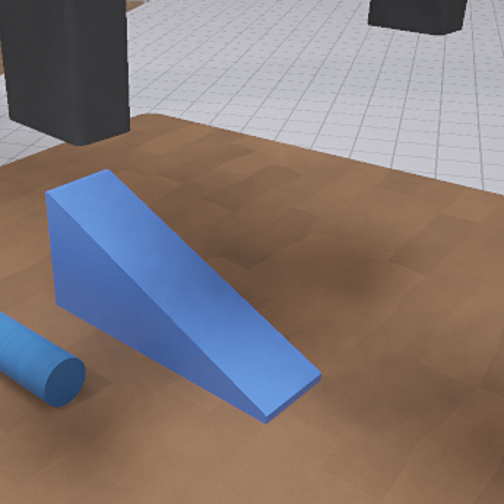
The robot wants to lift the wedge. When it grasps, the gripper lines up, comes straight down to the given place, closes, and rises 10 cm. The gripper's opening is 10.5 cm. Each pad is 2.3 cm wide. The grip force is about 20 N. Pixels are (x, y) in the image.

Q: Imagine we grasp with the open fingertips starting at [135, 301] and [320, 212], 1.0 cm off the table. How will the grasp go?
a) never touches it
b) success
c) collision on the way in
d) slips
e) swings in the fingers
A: c
